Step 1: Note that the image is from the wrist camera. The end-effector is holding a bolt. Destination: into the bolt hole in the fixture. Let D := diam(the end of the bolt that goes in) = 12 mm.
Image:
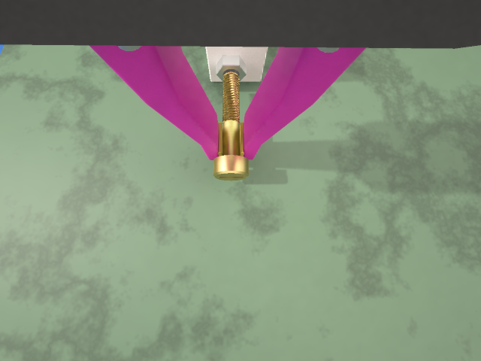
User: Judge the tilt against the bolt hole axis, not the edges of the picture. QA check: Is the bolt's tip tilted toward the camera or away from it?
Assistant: The tip is tilted 2° away from the camera.
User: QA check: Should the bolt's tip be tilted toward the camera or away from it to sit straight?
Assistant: The tip should be tilted 2° toward the camera.
